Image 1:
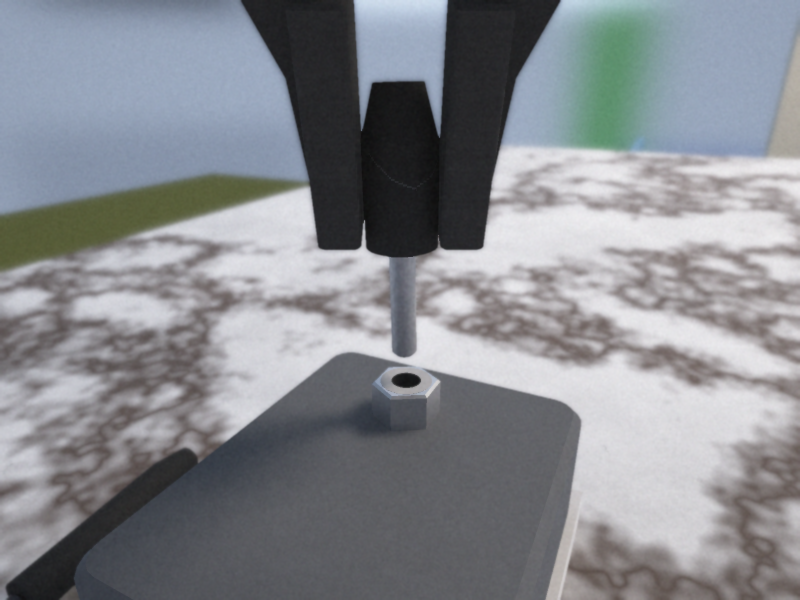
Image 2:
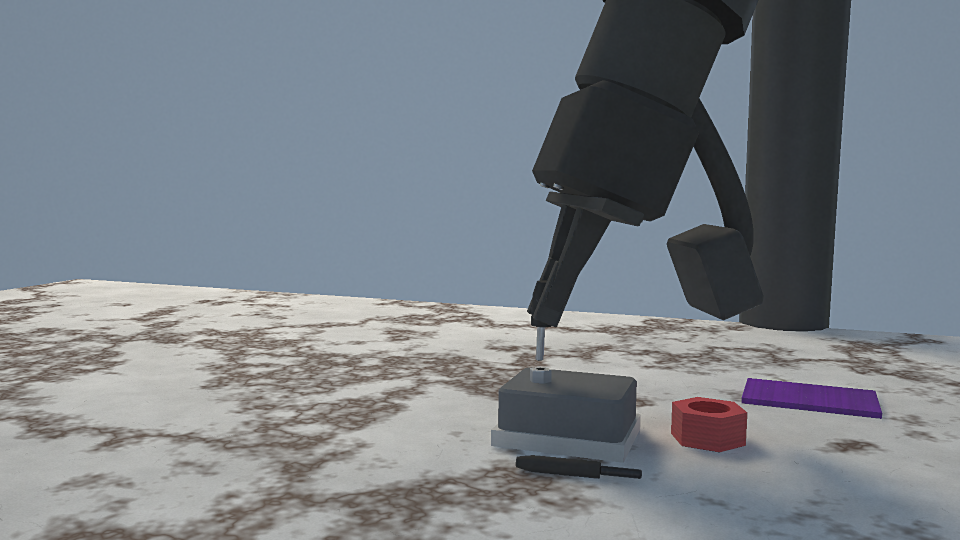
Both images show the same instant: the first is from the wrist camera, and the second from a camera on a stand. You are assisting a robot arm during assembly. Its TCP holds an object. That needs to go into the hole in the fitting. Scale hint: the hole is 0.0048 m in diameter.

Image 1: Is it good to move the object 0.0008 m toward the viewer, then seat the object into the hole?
Yes. It's already straight, so go ahead.
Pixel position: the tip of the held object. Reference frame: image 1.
(404, 353)
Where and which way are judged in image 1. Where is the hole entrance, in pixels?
(406, 380)
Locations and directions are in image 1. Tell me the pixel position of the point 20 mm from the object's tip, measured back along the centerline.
(401, 232)
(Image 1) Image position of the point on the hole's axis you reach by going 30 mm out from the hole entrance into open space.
(407, 193)
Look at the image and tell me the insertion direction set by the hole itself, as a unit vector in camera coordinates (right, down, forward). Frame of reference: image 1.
[0.00, 0.93, 0.38]
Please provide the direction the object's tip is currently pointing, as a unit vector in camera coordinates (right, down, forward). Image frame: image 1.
[0.02, 0.91, 0.41]
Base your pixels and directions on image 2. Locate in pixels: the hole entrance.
(540, 368)
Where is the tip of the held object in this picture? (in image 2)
(539, 360)
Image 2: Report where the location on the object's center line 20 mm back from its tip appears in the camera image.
(541, 321)
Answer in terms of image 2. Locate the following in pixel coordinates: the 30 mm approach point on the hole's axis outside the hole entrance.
(541, 310)
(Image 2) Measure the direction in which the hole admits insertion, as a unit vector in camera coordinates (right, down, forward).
[-0.01, 0.99, 0.12]
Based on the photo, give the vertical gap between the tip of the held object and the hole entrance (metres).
0.0045
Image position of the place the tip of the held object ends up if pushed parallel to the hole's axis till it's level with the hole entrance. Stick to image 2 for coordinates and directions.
(539, 369)
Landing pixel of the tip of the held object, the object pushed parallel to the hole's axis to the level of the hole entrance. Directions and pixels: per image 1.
(404, 377)
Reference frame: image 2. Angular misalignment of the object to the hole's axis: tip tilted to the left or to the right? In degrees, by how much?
2° left
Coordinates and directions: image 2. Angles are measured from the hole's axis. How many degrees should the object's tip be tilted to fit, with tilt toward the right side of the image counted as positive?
2°
